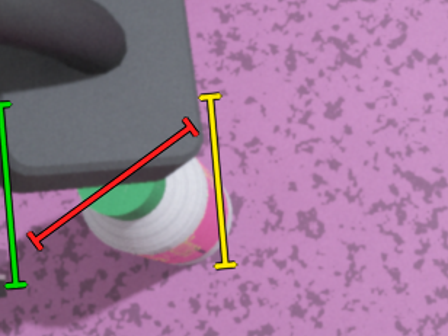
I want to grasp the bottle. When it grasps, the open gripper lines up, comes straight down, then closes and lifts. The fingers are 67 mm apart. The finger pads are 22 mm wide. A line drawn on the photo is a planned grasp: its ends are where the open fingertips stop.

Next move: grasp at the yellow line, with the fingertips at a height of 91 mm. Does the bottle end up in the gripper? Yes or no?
No
